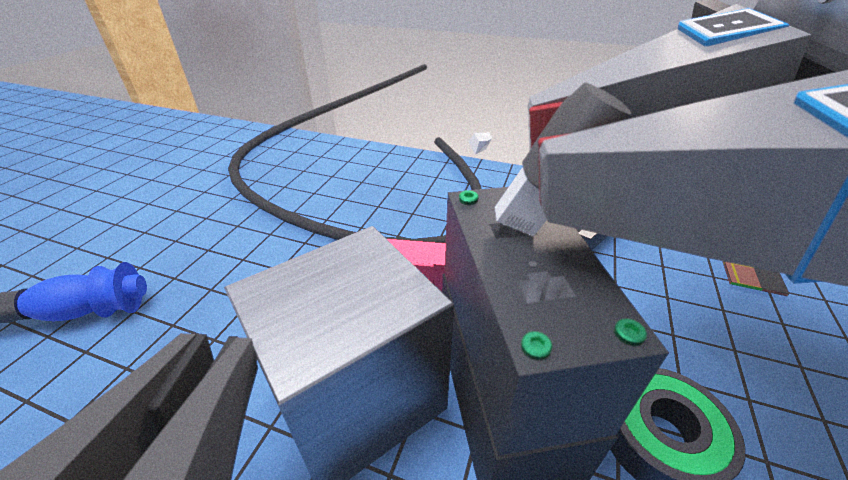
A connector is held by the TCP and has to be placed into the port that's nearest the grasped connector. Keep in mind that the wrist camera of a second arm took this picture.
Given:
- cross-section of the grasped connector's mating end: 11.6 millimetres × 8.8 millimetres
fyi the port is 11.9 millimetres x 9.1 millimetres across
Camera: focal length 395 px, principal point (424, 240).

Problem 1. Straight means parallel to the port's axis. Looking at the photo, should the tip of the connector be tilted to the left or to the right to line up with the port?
To the right.

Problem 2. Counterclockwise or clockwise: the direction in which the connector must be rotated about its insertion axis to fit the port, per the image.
counterclockwise

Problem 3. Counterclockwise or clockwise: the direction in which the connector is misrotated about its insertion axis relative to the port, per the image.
clockwise
